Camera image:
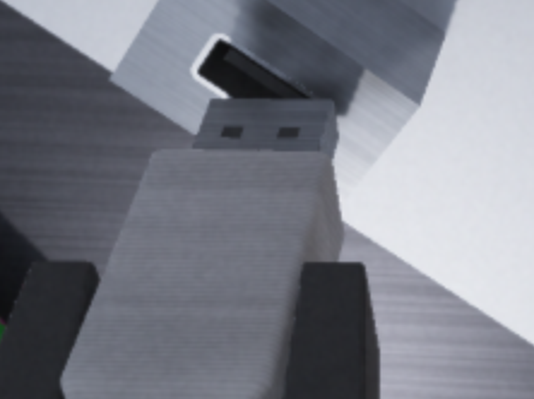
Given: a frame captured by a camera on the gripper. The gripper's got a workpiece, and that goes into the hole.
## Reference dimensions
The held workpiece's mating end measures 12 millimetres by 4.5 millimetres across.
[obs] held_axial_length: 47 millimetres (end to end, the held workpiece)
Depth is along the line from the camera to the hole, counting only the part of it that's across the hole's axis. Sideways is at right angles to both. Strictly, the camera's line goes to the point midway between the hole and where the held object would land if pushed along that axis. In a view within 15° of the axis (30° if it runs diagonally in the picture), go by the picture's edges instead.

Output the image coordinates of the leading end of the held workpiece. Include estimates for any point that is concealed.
(275, 117)
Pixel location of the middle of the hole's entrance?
(264, 92)
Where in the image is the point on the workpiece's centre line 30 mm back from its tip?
(208, 325)
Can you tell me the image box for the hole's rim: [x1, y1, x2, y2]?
[194, 35, 332, 147]
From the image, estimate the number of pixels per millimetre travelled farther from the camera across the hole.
8.5
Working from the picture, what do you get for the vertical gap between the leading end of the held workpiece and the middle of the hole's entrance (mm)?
2 mm
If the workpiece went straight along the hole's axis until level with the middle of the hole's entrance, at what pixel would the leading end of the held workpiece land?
(280, 107)
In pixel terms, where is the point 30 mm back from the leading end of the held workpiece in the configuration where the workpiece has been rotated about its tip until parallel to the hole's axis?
(183, 303)
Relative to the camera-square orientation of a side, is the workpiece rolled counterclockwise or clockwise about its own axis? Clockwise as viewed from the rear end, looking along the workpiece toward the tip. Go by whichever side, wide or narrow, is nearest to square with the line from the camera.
Counterclockwise
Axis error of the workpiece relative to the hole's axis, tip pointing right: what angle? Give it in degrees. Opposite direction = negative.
-5
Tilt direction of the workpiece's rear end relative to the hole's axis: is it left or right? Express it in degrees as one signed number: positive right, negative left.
5
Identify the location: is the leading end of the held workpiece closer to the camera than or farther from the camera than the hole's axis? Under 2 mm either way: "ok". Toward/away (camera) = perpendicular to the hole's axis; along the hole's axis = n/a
ok
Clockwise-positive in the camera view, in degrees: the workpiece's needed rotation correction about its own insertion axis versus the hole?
38°
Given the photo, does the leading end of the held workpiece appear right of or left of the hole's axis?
Right
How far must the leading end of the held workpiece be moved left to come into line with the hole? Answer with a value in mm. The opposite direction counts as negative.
2
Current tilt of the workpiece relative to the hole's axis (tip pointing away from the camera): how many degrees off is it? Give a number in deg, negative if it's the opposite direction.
-2
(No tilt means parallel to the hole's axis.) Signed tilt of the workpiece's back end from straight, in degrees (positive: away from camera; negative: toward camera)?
+2°
